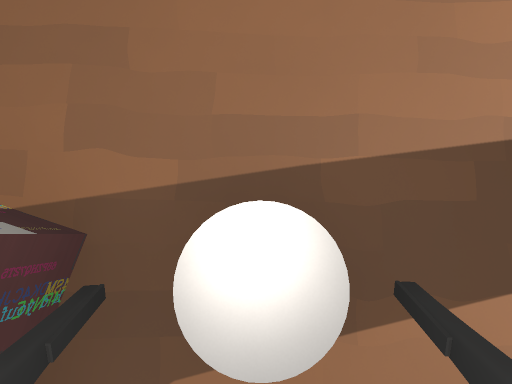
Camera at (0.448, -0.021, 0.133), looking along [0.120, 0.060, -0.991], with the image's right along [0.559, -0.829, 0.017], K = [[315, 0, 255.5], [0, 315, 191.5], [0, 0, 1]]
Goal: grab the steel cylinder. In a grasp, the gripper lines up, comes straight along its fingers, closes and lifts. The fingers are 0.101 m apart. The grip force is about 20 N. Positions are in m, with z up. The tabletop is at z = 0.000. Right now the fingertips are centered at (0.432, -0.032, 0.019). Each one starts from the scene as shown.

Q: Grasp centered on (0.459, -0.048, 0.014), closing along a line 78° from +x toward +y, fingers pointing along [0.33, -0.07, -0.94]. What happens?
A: It slips out as the fingers close.

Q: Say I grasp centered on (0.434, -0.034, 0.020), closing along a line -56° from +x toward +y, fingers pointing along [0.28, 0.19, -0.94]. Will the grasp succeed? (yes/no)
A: yes

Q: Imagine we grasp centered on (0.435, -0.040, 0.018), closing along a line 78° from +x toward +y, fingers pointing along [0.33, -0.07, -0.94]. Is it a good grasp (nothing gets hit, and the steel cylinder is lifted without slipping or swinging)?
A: Yes

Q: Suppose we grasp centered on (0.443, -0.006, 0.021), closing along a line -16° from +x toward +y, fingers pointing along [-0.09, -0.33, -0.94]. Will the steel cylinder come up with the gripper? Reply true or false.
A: false

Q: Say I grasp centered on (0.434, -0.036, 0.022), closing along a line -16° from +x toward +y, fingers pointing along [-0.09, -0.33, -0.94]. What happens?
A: It's held firmly, and lifts cleanly.

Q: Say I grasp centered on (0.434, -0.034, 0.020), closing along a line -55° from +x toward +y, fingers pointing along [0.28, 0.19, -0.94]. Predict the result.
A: It's held firmly, and lifts cleanly.

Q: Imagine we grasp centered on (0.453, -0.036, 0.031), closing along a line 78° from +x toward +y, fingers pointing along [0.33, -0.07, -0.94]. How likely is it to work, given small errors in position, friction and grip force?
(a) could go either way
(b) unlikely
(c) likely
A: b

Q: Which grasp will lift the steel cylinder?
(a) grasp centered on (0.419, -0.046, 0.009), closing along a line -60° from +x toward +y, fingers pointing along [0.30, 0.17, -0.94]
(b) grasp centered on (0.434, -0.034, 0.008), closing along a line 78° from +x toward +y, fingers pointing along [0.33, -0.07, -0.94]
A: (b)
